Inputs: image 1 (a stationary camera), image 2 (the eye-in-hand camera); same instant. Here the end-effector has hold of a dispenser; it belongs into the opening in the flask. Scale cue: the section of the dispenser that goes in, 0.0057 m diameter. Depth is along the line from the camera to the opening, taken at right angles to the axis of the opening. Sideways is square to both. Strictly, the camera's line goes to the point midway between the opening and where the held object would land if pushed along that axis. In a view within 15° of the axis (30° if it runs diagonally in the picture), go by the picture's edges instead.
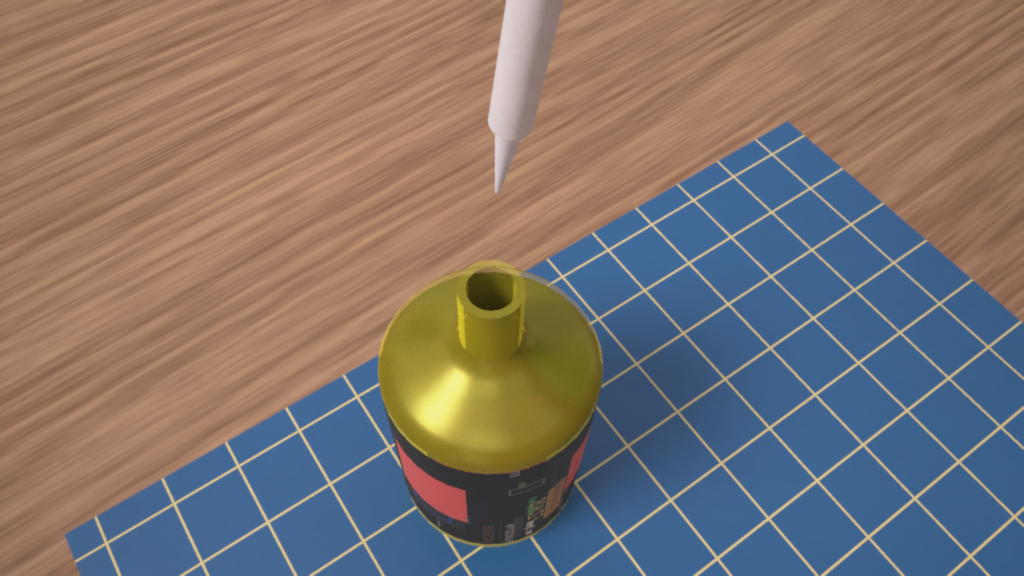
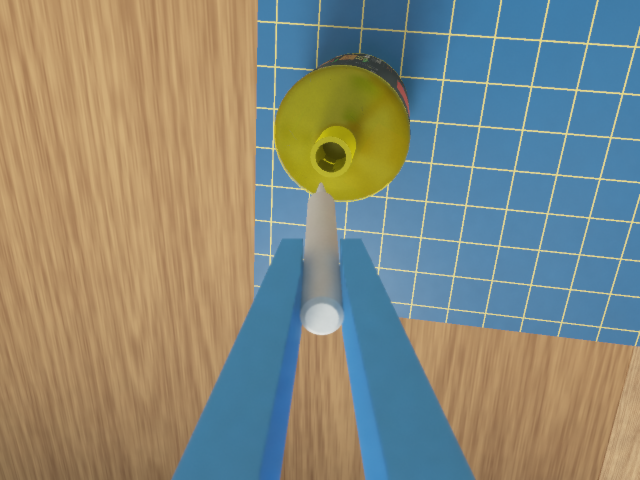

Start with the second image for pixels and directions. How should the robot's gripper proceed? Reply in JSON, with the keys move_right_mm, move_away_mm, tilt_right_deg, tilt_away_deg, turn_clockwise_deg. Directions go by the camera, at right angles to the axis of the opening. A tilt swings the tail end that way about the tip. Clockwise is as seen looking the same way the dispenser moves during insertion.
{"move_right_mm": -1.1, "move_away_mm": 1.0, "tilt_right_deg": -7, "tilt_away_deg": 4, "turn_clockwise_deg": 0}
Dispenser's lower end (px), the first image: [497, 191]
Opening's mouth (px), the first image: [491, 288]
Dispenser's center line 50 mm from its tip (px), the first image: [532, 14]
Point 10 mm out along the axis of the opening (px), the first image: [491, 267]
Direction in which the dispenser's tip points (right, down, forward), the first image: [-0.11, 0.44, 0.89]
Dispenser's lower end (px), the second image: [321, 184]
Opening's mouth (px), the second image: [330, 157]
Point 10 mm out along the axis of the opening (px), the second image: [327, 163]
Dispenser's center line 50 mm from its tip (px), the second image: [321, 235]
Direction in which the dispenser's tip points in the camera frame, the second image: [0.00, -0.37, 0.93]
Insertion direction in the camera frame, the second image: [0.14, -0.38, 0.92]
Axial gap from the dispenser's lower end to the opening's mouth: 40.4 mm
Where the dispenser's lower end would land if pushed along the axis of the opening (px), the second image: [334, 156]
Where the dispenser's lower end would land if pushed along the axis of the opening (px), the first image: [495, 291]
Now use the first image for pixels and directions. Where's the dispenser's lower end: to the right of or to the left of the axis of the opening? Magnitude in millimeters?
Right, 1.2 mm
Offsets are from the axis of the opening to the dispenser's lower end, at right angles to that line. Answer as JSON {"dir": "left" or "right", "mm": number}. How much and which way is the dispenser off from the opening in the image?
{"dir": "right", "mm": 1.2}
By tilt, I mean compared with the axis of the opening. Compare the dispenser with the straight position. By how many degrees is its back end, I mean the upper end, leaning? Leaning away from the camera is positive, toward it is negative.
-6°
